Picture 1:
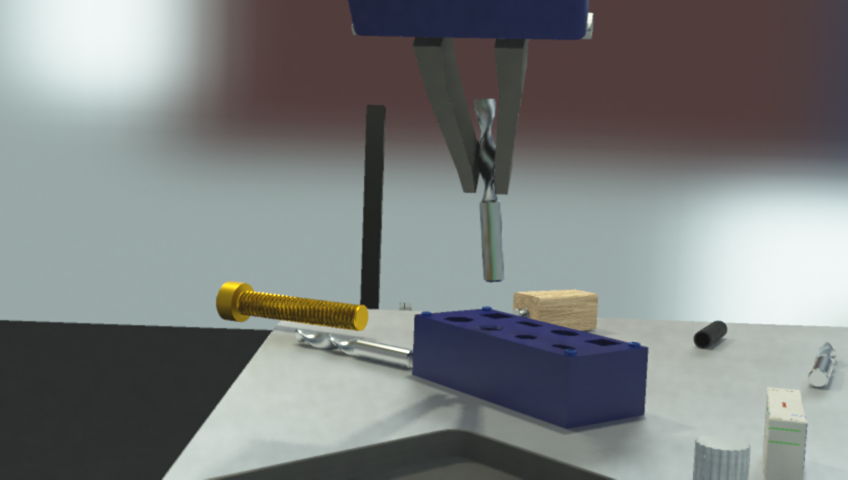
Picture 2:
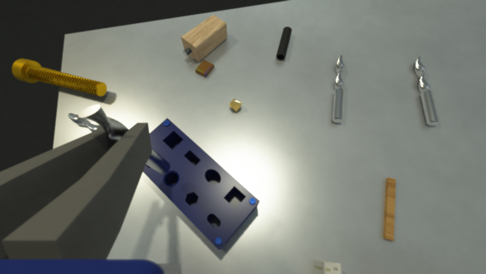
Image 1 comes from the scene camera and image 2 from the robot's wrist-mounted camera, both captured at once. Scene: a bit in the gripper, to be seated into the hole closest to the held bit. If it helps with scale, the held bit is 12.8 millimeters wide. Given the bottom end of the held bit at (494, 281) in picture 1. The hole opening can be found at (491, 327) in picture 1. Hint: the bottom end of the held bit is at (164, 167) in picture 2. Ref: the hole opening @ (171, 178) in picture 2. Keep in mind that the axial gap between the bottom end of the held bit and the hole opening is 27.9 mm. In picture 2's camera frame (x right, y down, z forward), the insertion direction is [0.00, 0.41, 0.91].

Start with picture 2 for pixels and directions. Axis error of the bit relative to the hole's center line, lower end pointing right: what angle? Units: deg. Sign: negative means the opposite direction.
6
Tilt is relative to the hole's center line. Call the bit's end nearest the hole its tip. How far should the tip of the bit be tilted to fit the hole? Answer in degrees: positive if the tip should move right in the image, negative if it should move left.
-6°
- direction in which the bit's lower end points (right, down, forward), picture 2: [0.10, 0.41, 0.91]
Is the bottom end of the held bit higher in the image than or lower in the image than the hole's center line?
higher
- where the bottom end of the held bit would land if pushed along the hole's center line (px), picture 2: (171, 175)
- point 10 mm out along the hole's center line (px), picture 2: (168, 175)
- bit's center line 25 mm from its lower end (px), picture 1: (491, 239)
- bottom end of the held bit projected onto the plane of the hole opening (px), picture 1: (492, 327)
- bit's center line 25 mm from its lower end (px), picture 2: (153, 159)
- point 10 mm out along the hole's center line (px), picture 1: (491, 311)
